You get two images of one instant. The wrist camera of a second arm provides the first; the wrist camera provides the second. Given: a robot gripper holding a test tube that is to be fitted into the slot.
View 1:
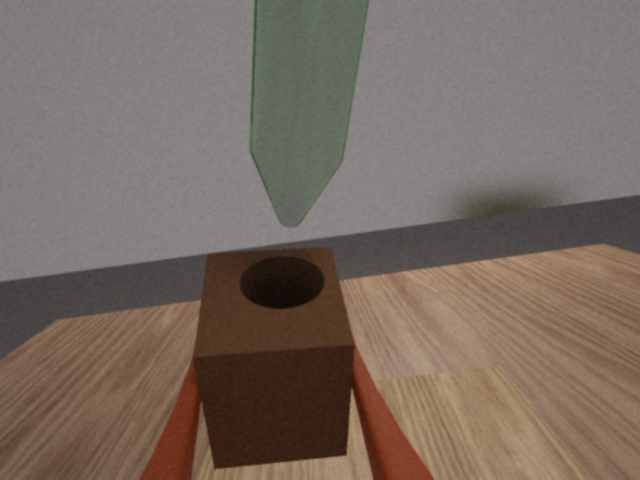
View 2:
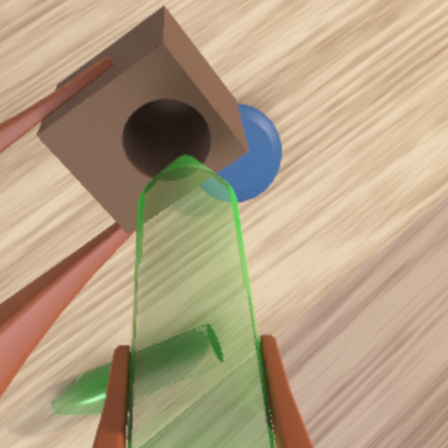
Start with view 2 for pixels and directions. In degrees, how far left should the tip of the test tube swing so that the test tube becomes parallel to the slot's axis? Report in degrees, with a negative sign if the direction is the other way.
0

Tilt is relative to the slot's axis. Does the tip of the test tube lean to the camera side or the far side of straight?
It leans to the camera side, by 7°.

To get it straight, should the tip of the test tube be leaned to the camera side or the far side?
Lean it 7° to the far side.
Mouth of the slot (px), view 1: [282, 280]
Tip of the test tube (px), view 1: [289, 221]
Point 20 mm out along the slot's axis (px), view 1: [280, 227]
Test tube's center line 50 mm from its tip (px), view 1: [306, 54]
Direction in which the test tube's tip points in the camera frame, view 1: [-0.12, 0.80, 0.59]
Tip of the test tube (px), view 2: [185, 165]
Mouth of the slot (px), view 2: [166, 141]
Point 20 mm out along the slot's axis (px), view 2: [166, 166]
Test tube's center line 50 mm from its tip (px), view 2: [191, 270]
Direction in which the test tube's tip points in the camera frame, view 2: [-0.13, -0.53, 0.84]
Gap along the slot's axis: 19.5 mm
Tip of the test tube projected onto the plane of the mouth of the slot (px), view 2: [184, 140]
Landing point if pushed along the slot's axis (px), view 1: [291, 272]

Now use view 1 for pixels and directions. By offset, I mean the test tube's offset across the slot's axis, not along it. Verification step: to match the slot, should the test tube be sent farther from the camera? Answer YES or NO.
NO

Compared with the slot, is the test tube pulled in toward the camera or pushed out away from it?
Pushed out
